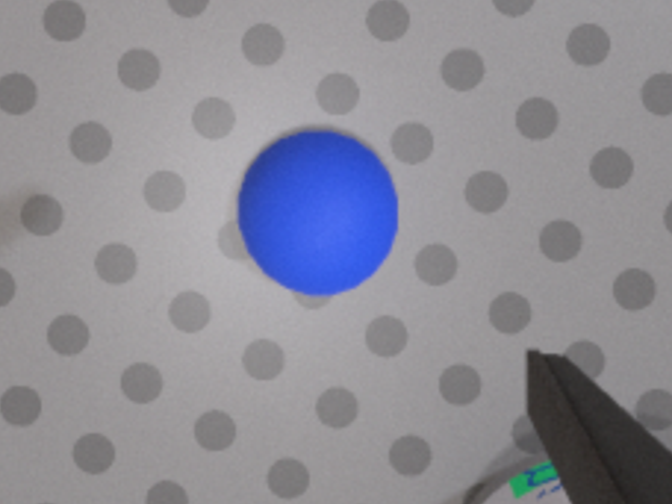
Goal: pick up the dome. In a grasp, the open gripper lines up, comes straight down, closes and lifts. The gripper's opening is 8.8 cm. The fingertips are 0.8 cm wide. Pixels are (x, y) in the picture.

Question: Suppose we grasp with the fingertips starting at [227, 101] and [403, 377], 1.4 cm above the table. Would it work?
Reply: No
